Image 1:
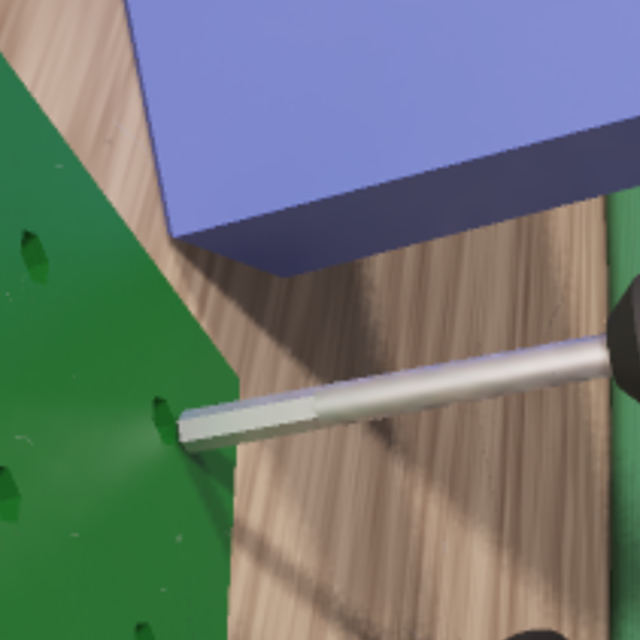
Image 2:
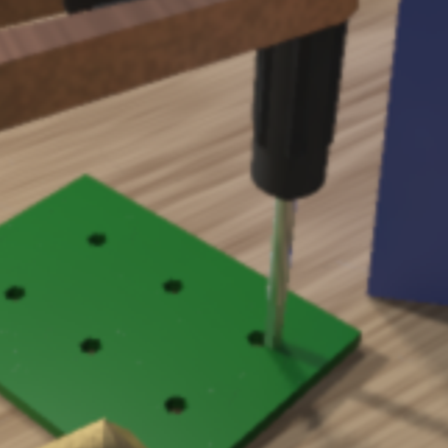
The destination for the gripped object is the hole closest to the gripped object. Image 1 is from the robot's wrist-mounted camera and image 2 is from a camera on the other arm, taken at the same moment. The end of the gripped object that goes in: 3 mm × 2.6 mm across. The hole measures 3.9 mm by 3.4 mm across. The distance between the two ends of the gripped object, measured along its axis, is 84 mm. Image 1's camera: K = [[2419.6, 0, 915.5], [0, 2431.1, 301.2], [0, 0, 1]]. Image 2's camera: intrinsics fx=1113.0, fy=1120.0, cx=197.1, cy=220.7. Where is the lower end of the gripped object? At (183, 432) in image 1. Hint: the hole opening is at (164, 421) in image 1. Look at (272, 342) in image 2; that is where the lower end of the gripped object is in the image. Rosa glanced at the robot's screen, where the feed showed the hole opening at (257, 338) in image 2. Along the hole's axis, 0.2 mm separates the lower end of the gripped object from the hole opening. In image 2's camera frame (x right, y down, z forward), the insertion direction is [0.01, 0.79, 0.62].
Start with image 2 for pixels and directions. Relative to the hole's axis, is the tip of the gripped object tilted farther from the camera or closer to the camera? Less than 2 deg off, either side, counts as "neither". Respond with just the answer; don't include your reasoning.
farther
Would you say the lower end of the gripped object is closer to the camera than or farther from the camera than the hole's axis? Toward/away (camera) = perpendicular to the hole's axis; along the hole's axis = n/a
closer
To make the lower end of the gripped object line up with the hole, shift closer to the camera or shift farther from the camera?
farther
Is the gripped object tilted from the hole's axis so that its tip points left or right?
left
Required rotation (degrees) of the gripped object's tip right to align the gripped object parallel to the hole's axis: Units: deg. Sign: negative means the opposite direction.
1.8
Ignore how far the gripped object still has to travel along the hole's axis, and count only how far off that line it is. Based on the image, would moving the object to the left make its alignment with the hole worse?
No
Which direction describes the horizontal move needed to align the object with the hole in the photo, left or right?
Left
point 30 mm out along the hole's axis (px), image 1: (576, 316)
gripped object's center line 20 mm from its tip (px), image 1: (459, 382)
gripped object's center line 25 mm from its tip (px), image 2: (283, 222)
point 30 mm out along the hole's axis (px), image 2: (262, 182)
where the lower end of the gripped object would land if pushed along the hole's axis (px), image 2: (272, 343)
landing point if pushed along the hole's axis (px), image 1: (180, 433)
